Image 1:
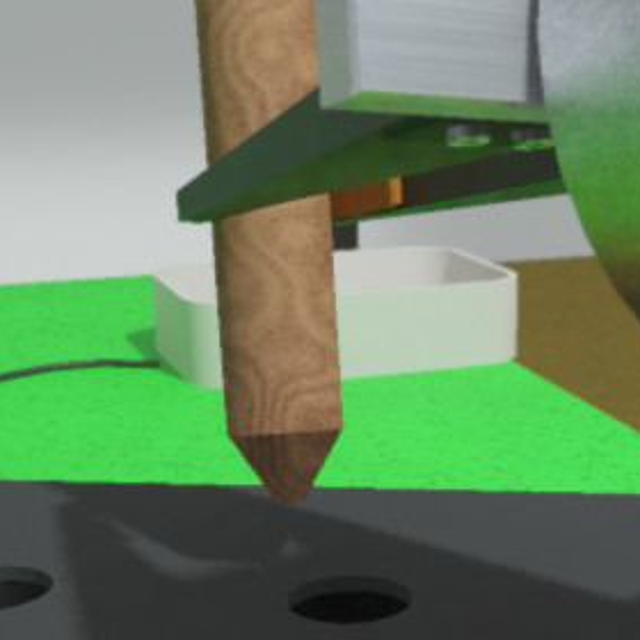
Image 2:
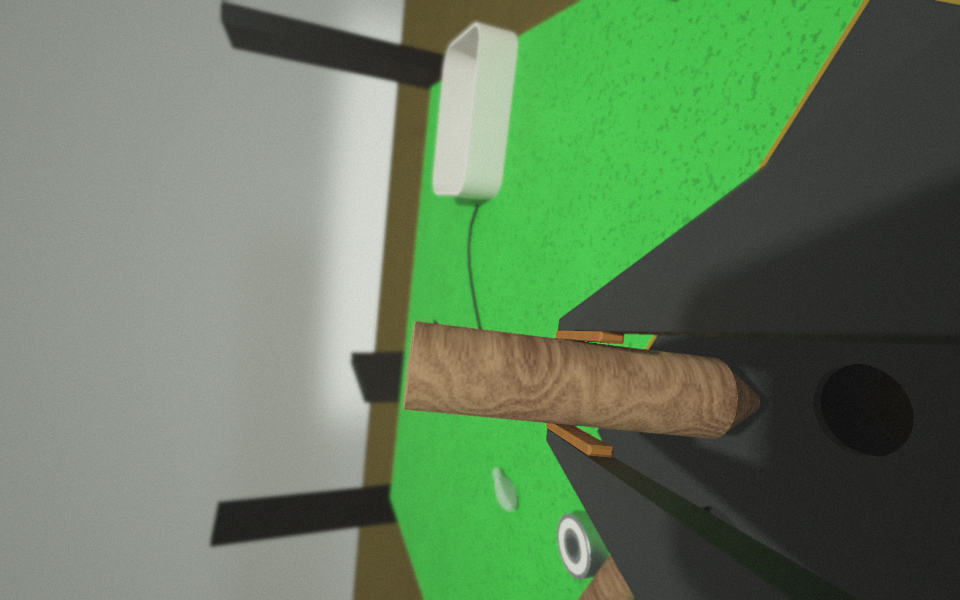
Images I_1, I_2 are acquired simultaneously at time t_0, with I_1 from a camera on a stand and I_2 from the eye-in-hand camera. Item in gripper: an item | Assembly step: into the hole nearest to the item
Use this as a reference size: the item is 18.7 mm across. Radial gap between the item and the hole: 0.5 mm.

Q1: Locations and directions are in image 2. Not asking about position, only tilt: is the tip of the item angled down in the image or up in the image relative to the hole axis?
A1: Down

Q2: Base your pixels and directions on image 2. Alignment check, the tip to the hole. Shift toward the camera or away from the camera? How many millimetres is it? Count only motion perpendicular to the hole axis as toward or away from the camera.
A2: Toward, 16.2 mm

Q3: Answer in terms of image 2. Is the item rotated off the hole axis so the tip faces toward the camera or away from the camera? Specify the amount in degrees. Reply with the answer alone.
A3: Toward, 11 degrees
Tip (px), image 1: x=290, y=501
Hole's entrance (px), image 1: x=349, y=598
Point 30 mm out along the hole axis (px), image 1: x=343, y=410
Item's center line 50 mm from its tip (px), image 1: x=268, y=180
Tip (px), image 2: x=753, y=402
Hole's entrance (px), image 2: x=859, y=409
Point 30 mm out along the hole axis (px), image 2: x=760, y=416
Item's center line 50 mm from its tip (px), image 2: x=552, y=380
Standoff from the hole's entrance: 11.5 mm
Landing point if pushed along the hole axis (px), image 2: x=786, y=400
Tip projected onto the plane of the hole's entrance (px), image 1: x=293, y=568
